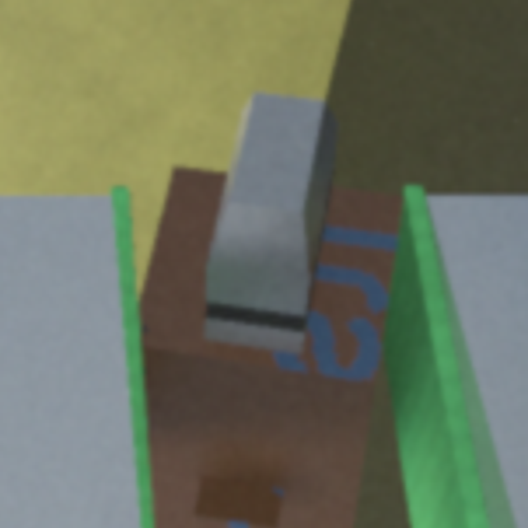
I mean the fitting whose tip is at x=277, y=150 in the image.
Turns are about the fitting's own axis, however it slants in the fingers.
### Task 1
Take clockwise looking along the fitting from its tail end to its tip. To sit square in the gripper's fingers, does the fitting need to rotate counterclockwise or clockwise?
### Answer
clockwise
